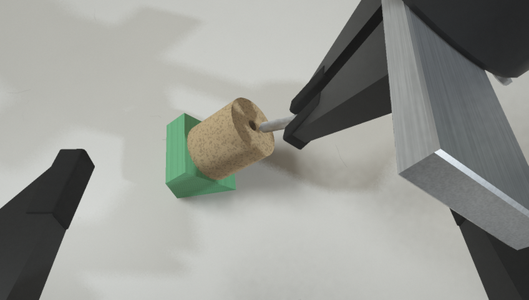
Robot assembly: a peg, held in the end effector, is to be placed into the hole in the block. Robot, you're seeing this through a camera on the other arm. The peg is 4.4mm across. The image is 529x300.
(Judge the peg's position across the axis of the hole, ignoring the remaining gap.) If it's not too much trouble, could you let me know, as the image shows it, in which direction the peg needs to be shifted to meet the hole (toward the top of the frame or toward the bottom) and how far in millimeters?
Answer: Toward the top of the frame, 3 mm
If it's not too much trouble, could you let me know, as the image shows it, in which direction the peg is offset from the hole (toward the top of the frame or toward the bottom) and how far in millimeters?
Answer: Toward the bottom of the frame, 3 mm
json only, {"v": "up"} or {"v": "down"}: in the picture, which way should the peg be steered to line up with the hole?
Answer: {"v": "up"}
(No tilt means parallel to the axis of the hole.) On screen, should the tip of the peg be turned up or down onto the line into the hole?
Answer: down
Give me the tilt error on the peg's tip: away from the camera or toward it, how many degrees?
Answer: Away from the camera, 25°
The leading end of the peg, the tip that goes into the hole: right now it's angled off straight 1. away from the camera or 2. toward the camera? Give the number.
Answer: 1
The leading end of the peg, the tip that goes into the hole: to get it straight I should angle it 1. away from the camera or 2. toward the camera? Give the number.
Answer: 2
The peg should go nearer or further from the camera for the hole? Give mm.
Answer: Nearer, 2 mm.
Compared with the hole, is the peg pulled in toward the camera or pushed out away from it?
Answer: Pushed out
